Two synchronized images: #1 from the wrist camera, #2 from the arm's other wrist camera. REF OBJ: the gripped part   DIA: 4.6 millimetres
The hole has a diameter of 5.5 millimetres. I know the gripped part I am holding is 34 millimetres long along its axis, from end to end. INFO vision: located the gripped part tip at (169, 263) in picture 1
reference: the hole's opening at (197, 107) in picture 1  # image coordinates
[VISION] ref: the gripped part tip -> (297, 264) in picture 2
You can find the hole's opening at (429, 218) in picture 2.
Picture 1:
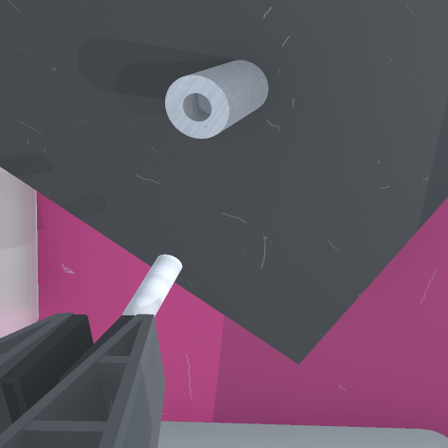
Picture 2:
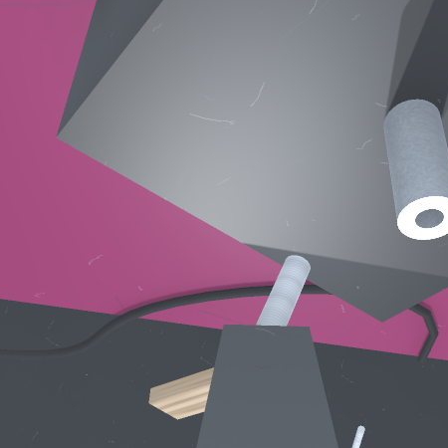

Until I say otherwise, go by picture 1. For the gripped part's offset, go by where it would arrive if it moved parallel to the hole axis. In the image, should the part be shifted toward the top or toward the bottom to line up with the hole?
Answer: Toward the top
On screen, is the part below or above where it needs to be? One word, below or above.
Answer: below
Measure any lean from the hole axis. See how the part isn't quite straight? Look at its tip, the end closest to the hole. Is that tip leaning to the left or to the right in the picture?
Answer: Right
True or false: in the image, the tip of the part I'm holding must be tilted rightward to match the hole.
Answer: False
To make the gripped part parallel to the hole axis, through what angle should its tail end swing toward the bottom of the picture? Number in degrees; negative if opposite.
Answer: -18.9
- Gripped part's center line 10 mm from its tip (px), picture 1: (144, 305)
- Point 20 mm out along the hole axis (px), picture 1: (148, 129)
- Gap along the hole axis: 15 mm
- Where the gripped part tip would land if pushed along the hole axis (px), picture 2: (296, 203)
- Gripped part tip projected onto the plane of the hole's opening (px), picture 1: (199, 232)
